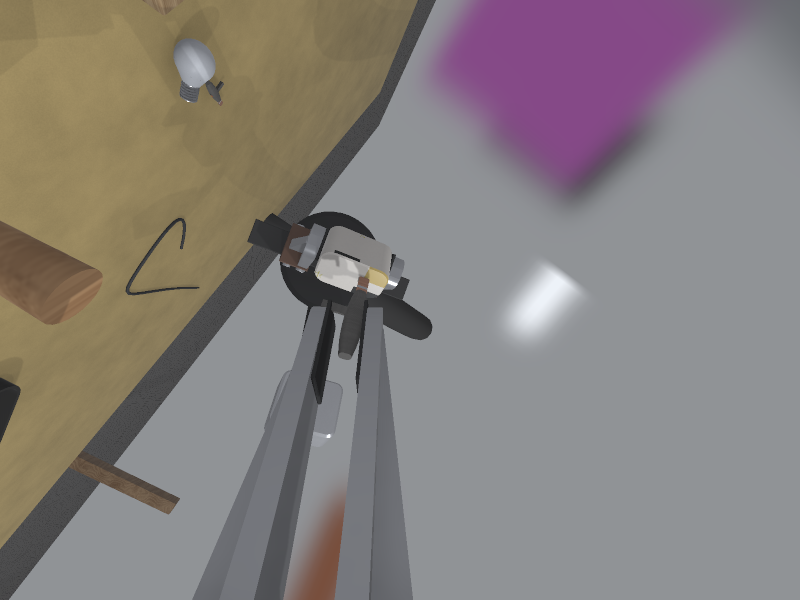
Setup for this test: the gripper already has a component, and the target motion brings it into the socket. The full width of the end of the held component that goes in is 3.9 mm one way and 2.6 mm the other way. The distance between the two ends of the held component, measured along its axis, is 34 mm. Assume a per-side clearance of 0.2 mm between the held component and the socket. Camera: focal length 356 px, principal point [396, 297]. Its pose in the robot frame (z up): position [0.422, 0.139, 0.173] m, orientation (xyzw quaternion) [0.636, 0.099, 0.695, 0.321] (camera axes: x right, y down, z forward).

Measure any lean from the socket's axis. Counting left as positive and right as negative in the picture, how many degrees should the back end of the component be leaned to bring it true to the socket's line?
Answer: -2°

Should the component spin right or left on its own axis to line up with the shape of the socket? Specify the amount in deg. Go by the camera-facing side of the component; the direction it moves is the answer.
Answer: Hard to tell from this view: probably between 1 deg left and 31 deg right. I'd look again from closer, or from another side.

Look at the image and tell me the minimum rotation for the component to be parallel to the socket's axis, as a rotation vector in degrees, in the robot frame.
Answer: [-1, 2, 0]

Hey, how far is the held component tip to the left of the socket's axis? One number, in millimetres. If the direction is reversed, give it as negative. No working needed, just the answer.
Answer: -0.3

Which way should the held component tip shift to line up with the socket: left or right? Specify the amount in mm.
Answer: left, 0.3 mm

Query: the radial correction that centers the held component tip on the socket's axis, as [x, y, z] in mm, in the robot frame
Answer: [0.7, -1.3, 0.2]
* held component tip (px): [363, 279]
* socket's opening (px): [362, 281]
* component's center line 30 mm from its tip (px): [347, 345]
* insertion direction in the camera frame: [0.07, -0.73, 0.68]

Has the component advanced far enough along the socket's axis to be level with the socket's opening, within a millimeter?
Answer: yes
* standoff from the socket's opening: 0.7 mm
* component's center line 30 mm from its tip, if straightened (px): [351, 346]
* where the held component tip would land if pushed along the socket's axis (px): [364, 278]
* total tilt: 2 deg
